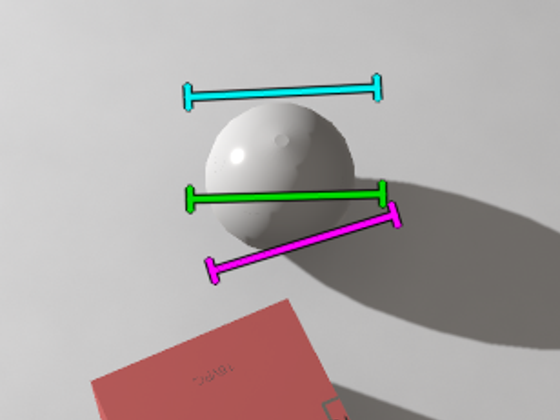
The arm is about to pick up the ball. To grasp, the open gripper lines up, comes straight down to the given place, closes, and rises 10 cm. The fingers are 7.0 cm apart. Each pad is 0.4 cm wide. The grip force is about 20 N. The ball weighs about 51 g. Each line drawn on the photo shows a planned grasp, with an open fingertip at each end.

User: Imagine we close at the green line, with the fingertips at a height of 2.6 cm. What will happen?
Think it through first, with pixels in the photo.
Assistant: Open fingertips: (190, 199) and (382, 194)
Way in: clear.
The fingers overlap it by 2.8 cm from their tips.
Width at the pads: 5.3 cm
Once gripped, the pads press on it about 10° from head-on.
Weight: about 51 g
Center of mass: (280, 177), 0.7 cm horizontally from the middle of where it's gripped
The pads can hold that.
Answer: It's held firmly, and lifts cleanly.
